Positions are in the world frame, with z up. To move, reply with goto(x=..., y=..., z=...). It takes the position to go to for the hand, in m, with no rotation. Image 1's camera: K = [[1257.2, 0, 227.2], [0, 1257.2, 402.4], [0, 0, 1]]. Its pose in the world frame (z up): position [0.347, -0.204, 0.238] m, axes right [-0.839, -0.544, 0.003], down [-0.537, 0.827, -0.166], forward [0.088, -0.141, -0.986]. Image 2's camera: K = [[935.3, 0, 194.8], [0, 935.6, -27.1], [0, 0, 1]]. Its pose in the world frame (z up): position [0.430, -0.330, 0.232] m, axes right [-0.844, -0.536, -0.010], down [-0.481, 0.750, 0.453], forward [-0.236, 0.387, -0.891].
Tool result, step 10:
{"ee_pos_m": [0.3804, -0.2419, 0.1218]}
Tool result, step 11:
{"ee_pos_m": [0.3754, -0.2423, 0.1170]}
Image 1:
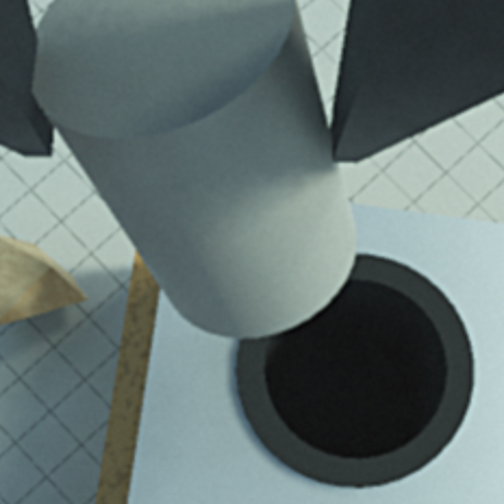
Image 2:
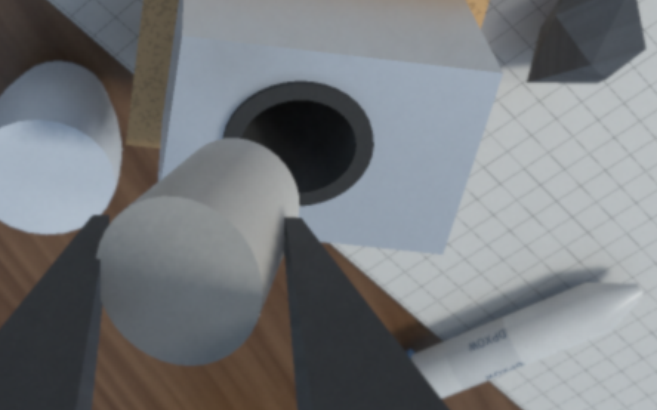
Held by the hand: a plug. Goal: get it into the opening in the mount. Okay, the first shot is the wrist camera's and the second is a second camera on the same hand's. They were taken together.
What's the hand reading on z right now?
0.1170 m
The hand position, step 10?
[0.3804, -0.2419, 0.1218]
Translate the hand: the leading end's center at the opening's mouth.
goto(x=0.3597, y=-0.2428, z=0.0915)
